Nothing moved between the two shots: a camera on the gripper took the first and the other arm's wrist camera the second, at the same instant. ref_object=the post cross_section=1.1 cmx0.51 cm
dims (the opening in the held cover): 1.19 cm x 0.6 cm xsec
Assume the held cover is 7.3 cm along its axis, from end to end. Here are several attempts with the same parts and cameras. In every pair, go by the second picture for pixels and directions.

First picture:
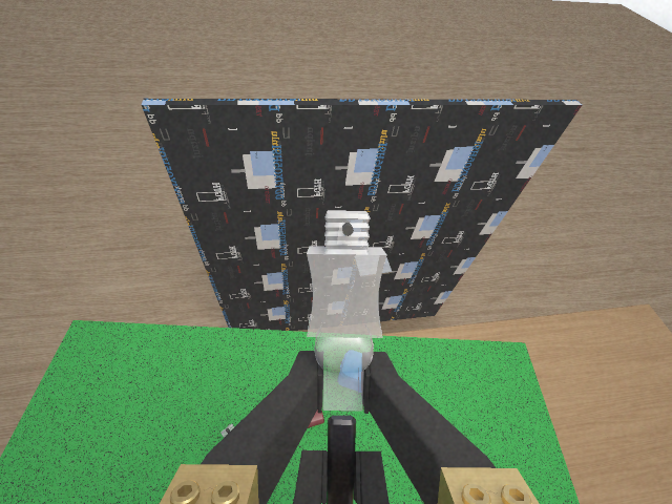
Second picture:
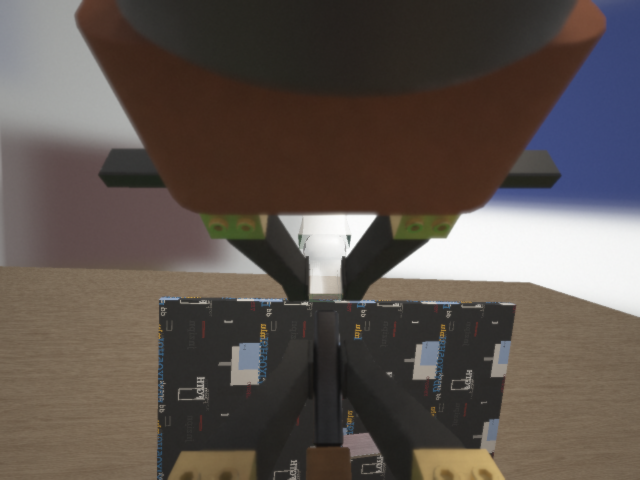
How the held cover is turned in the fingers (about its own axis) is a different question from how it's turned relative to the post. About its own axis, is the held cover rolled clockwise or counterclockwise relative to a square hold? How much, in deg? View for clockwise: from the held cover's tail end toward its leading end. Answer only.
0.0°
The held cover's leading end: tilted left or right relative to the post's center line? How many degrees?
0.0°
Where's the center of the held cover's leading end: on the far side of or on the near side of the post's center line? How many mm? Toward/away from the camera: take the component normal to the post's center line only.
0.0 mm
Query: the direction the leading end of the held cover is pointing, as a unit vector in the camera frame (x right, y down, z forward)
[0.01, 0.83, -0.56]

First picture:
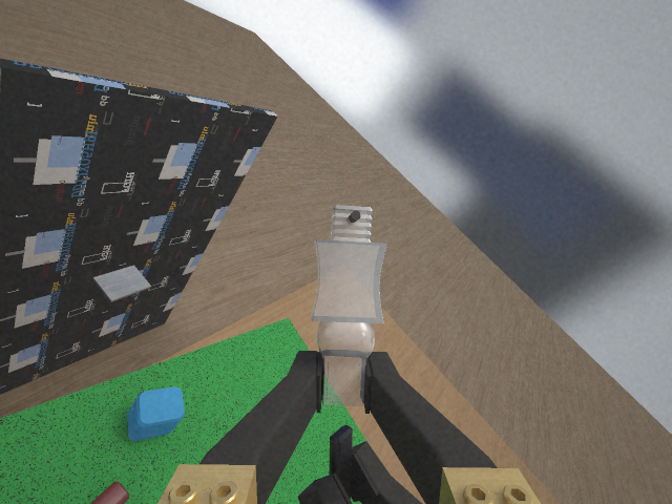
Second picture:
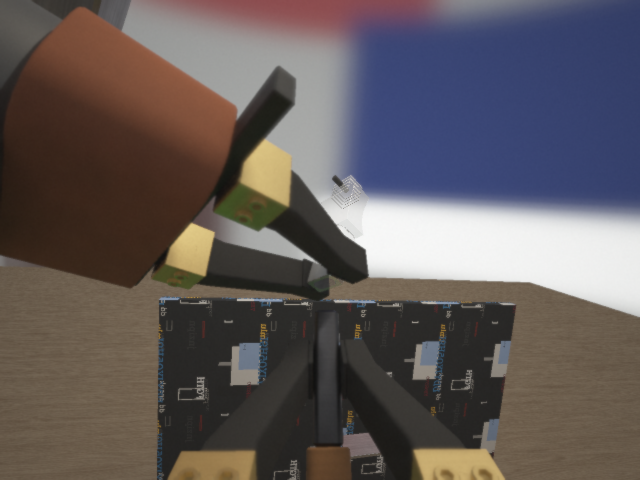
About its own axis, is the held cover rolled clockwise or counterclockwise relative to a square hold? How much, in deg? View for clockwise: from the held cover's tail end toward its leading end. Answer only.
Counterclockwise, 5.6°
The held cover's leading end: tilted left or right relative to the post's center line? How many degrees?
Left, 12.2°
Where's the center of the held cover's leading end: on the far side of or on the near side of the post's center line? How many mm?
Near side, 0.2 mm
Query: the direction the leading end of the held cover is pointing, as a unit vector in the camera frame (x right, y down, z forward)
[-0.21, 0.73, -0.65]

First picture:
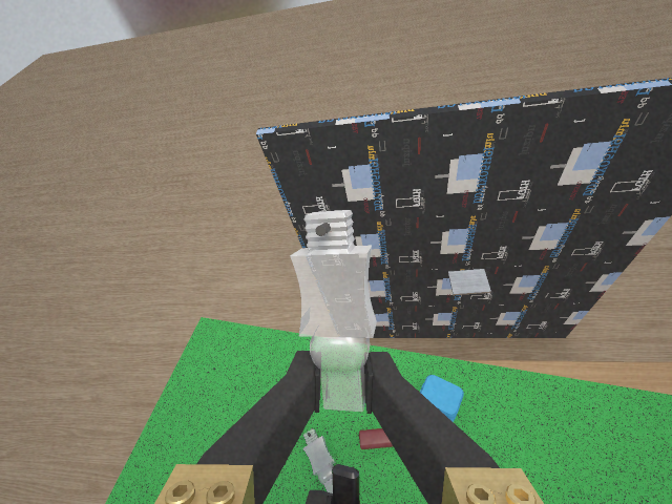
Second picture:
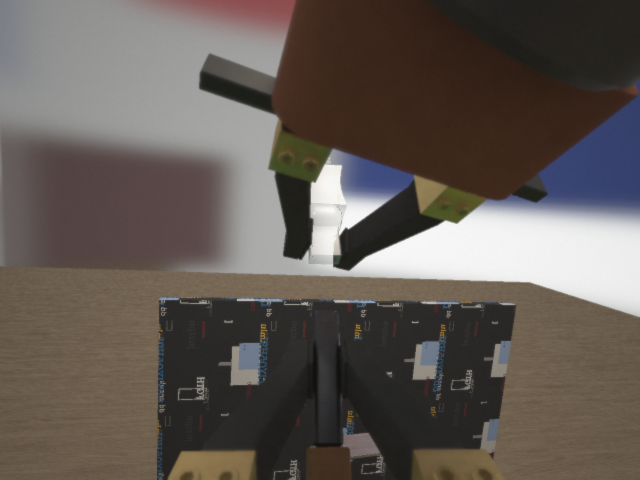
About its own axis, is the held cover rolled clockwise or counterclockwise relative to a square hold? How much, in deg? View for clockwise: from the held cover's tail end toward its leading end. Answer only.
Clockwise, 12.5°
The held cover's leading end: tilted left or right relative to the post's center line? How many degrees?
Right, 2.8°
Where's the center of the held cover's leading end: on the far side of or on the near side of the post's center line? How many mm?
Far side, 2.2 mm
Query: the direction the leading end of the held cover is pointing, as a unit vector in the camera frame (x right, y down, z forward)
[0.06, 0.84, -0.54]

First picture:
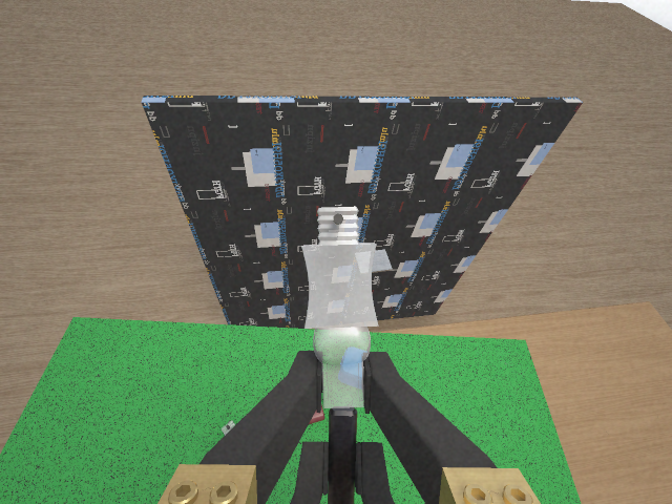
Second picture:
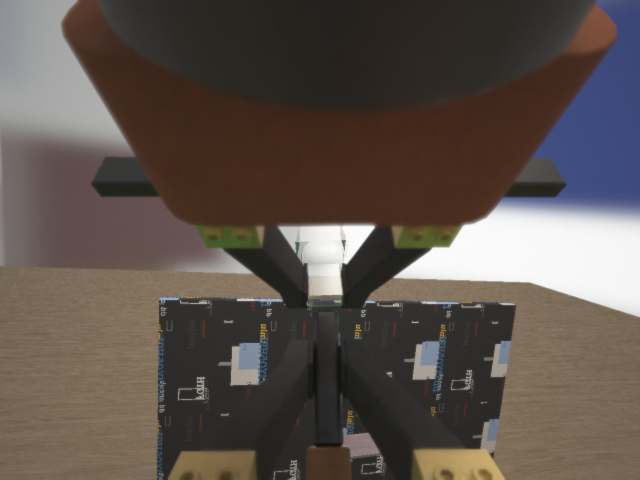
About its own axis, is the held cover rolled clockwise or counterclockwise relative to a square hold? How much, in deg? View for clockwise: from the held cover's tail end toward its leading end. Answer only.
Clockwise, 0.2°
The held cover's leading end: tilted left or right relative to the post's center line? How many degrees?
Right, 3.1°
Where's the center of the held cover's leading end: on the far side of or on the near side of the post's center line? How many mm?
Near side, 1.7 mm
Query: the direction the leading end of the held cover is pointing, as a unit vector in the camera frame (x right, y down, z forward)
[0.06, 0.73, -0.68]

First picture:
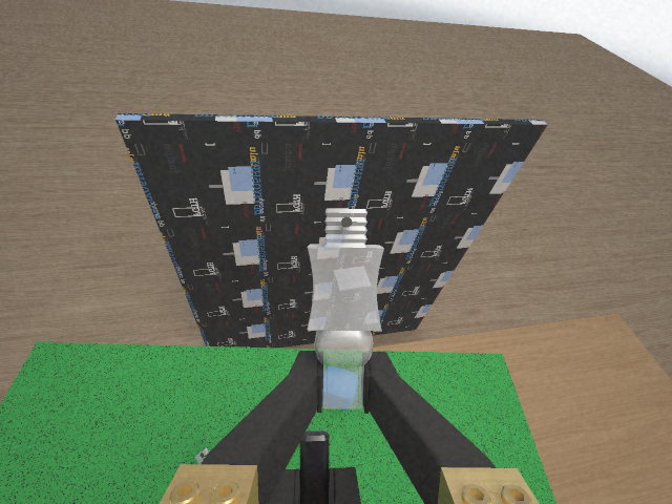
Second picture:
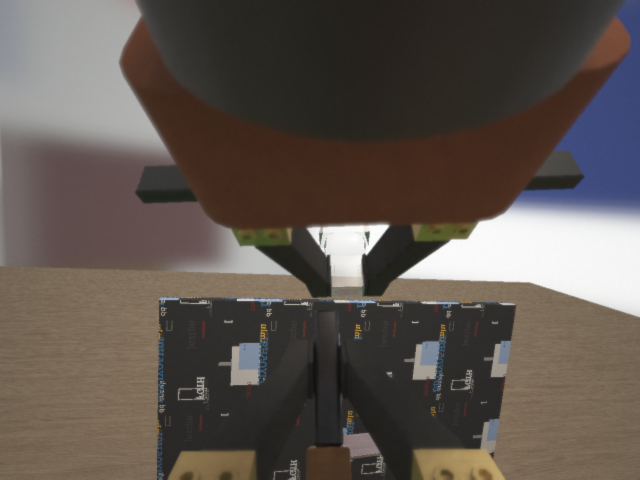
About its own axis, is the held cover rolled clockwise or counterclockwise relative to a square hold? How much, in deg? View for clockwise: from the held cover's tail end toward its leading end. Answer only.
0.0°
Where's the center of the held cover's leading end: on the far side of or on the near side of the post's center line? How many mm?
Far side, 3.4 mm
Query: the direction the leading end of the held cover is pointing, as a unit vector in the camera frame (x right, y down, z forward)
[0.01, 0.80, -0.60]

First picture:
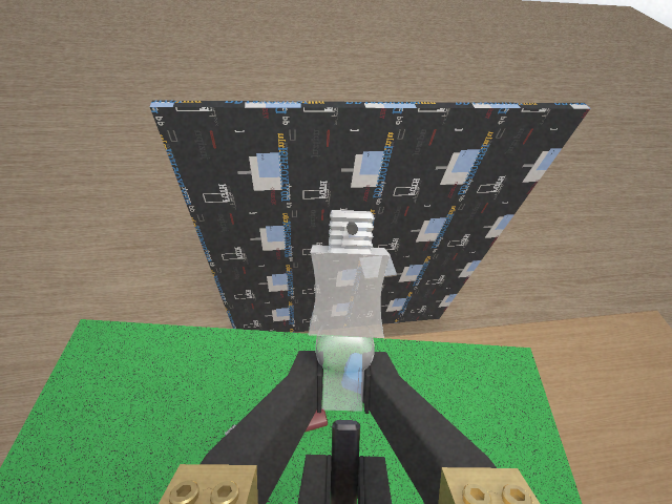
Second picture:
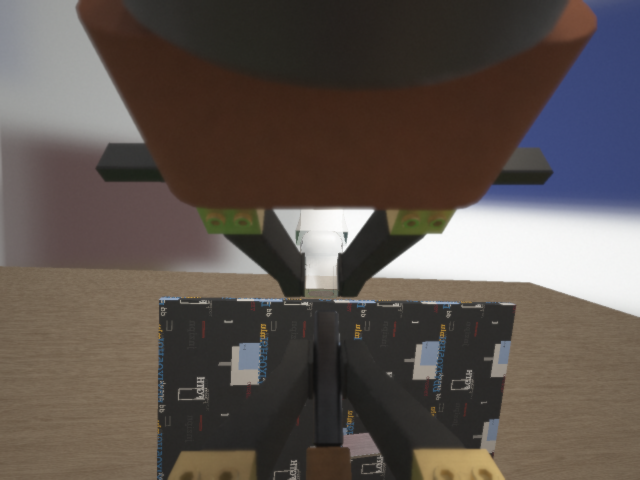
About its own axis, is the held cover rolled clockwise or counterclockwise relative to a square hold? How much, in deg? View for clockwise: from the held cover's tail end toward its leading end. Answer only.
Counterclockwise, 0.2°
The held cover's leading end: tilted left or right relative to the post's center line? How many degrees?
Left, 1.0°
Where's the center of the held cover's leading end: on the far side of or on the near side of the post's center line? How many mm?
Near side, 0.1 mm
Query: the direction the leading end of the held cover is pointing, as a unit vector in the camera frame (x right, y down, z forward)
[-0.01, 0.83, -0.56]
